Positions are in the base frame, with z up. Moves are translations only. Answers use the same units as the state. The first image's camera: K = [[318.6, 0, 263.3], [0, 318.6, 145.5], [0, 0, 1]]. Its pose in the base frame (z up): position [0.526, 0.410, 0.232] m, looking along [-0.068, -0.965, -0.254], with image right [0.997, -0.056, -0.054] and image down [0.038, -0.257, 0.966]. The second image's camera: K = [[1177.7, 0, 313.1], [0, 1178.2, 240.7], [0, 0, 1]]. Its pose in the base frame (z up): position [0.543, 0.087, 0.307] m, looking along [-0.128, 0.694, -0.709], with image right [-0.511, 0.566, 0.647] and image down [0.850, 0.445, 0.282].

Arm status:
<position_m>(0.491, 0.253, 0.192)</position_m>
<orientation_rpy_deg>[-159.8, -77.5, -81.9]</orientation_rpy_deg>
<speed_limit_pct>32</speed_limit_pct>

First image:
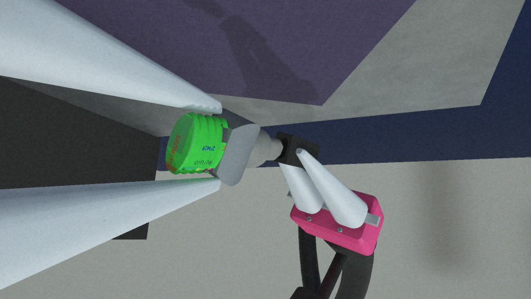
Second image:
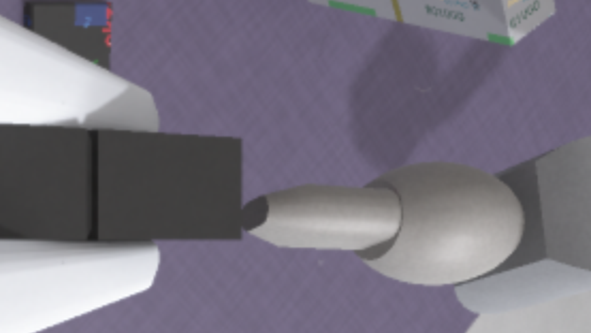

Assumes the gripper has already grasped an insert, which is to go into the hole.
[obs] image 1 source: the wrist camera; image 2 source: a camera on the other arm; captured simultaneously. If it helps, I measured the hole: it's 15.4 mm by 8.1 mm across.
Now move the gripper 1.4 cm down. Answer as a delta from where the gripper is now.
(0.000, 0.000, -0.014)

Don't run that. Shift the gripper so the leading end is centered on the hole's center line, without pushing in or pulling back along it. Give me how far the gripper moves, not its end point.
(-0.002, -0.001, -0.003)
